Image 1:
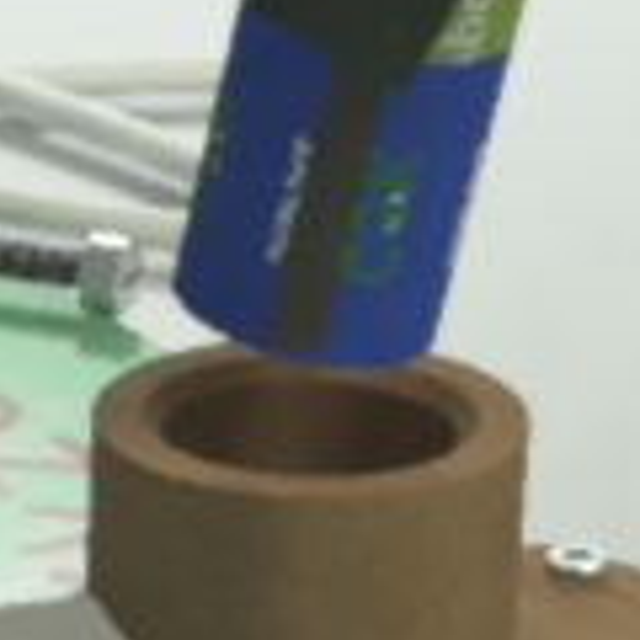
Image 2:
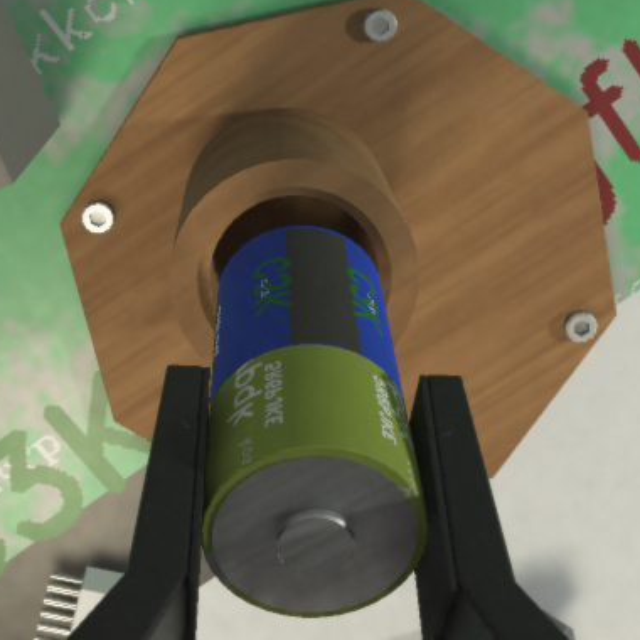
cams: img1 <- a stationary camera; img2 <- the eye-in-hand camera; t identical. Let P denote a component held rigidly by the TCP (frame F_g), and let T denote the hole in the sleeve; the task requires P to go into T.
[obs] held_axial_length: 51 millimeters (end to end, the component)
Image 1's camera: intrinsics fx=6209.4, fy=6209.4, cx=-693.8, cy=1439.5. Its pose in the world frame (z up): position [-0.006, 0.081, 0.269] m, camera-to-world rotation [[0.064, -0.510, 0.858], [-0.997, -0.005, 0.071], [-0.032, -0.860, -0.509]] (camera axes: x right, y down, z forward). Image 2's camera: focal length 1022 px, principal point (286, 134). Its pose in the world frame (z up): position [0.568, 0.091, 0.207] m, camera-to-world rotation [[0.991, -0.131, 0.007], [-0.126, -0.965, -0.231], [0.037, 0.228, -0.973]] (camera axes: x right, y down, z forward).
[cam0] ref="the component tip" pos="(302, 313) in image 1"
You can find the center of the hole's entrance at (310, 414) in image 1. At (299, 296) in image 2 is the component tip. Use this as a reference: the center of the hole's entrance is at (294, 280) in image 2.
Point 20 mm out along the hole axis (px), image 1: (320, 216)
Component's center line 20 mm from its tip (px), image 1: (351, 117)
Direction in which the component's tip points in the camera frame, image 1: [-0.15, 0.83, 0.54]
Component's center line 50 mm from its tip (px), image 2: (315, 537)
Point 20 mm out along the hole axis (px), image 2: (300, 329)
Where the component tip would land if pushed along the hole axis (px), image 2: (296, 273)
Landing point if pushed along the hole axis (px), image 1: (296, 412)
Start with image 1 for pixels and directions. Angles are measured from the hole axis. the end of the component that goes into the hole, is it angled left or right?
left
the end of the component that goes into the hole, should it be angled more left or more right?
right
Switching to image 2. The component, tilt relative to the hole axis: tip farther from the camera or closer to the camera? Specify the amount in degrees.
Closer, 10 degrees
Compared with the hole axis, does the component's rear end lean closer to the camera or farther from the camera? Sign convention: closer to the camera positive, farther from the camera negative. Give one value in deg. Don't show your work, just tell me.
-10
